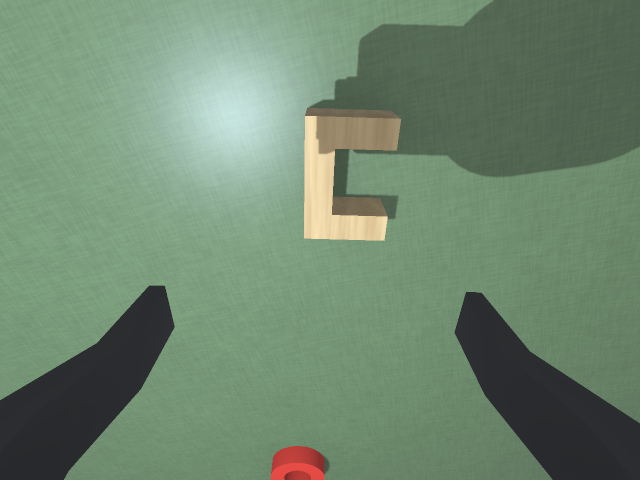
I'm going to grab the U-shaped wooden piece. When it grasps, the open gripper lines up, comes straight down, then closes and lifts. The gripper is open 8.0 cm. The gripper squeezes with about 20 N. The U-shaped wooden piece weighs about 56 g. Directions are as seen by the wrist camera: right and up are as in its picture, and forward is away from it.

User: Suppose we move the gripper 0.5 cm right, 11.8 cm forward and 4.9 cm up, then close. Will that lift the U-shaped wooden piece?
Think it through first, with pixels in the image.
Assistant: Open fingertips: (261, 190) and (389, 193)
Their height above the table: 3.8 cm
Way in: clear.
Between the pads: nothing. They close 0.4 cm short of it.
Answer: No
